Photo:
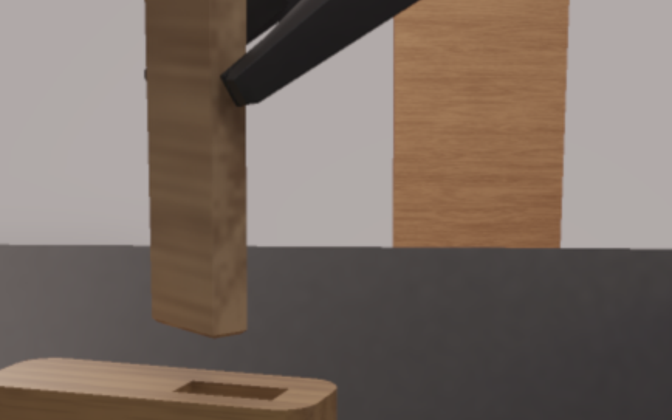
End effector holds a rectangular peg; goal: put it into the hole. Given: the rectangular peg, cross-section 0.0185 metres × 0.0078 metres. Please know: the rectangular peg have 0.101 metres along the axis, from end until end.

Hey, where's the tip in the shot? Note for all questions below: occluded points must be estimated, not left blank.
(199, 327)
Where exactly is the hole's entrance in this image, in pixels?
(231, 390)
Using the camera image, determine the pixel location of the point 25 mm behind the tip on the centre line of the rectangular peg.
(197, 191)
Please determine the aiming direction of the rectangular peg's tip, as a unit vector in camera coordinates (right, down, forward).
[-0.04, 0.96, 0.27]
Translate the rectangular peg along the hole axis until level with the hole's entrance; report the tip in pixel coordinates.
(200, 376)
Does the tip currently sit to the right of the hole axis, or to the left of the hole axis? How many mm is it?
5 mm left
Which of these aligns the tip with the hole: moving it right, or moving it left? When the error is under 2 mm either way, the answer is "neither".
Right
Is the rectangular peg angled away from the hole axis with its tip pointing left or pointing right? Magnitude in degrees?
1.3 degrees left
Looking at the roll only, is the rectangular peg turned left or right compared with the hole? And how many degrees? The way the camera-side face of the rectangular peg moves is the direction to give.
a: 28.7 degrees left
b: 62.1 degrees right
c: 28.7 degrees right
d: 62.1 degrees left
a
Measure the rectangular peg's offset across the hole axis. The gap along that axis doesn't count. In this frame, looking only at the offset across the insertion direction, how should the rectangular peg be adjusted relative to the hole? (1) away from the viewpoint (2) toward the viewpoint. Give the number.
2
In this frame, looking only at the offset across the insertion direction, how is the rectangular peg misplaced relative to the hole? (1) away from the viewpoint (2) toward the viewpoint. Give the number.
1
